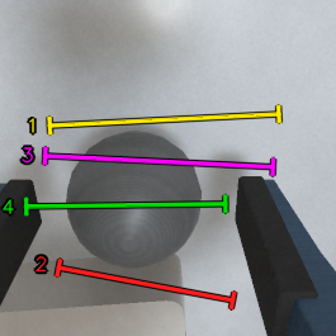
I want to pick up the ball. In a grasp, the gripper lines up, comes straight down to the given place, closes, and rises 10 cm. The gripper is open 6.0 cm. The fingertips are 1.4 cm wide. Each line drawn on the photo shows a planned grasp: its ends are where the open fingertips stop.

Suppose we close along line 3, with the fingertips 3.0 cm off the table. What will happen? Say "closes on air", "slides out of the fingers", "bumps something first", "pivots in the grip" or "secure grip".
slides out of the fingers
